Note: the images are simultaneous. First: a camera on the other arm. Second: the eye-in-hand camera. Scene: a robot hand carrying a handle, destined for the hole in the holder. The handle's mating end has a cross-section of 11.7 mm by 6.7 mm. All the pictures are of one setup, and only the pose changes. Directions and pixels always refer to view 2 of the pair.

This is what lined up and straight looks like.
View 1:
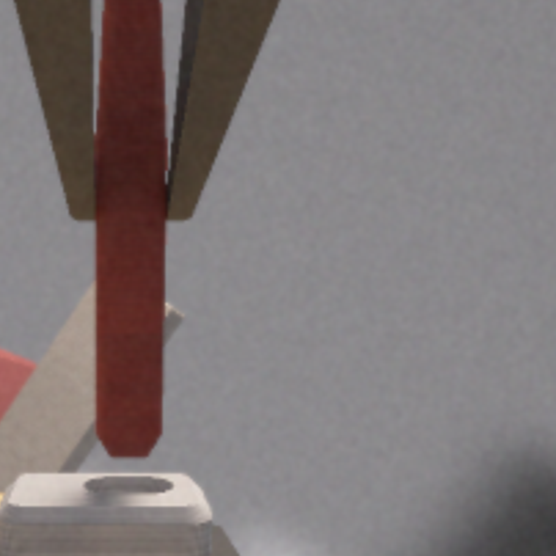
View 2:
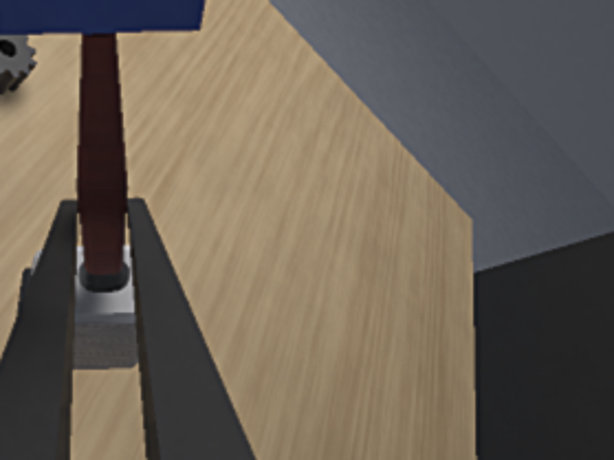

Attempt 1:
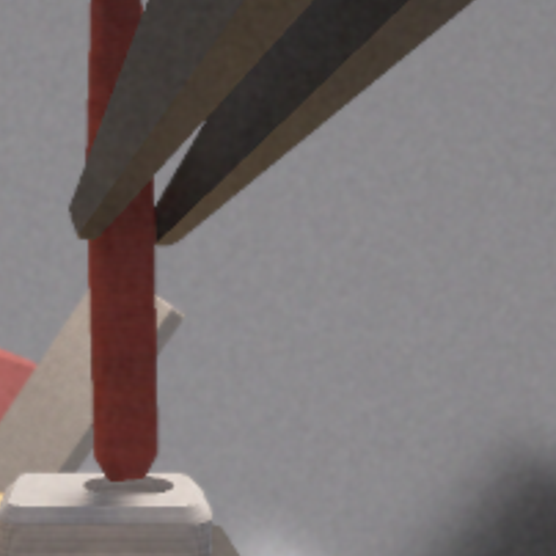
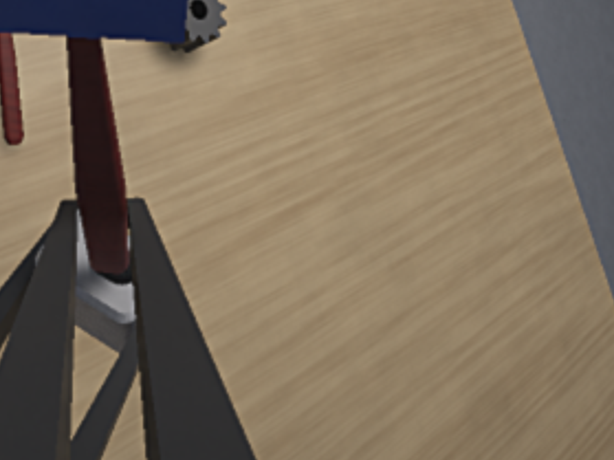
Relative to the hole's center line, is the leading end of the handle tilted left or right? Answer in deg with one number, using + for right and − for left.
-1

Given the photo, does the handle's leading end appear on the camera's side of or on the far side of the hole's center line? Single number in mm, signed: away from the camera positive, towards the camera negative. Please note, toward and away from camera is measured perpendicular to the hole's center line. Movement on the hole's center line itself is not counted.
-1.5

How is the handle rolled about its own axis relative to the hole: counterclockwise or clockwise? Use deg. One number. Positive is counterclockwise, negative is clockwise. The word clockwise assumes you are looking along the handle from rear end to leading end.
+25

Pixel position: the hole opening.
[114, 262]

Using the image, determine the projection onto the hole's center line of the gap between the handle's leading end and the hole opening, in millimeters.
2.0 mm

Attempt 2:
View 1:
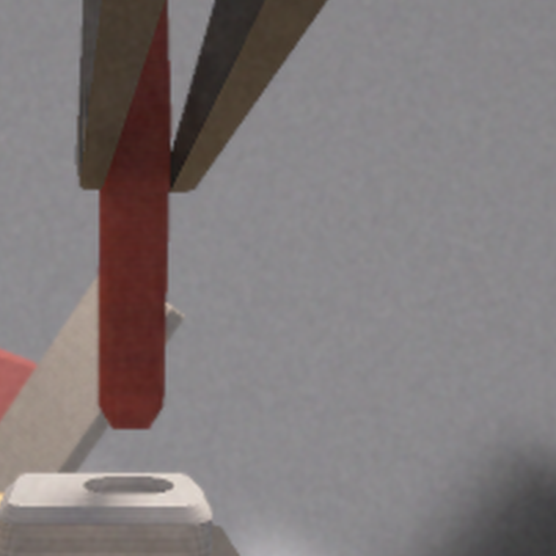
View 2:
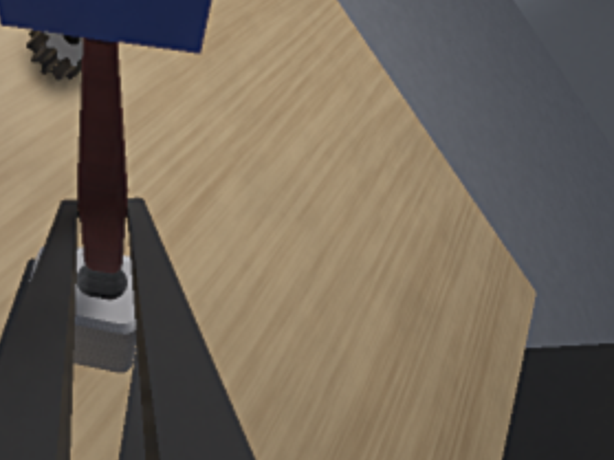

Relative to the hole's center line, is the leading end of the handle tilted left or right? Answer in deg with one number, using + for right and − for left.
0

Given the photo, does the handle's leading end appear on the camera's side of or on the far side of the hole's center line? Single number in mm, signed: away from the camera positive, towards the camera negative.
+1.4

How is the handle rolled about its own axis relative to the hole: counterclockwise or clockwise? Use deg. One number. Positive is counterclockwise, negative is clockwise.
0

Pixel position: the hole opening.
[101, 280]

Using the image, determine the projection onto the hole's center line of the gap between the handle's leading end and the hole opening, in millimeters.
10.2 mm

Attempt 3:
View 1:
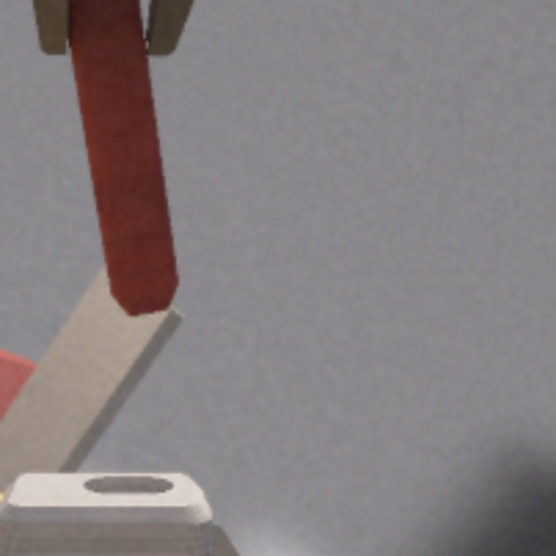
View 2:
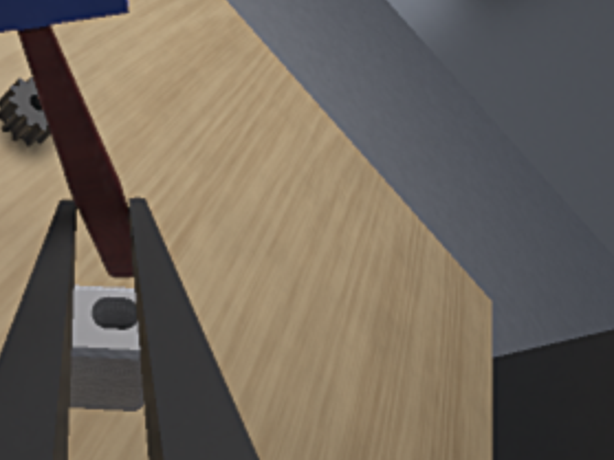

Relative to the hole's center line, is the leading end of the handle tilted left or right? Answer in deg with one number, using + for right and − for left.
+10

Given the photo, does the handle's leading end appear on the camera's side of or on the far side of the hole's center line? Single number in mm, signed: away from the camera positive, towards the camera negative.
+0.8

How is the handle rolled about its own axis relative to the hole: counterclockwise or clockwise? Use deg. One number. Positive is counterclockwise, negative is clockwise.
+4

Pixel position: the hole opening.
[115, 312]

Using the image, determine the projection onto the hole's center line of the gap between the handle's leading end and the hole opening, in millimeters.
30.3 mm
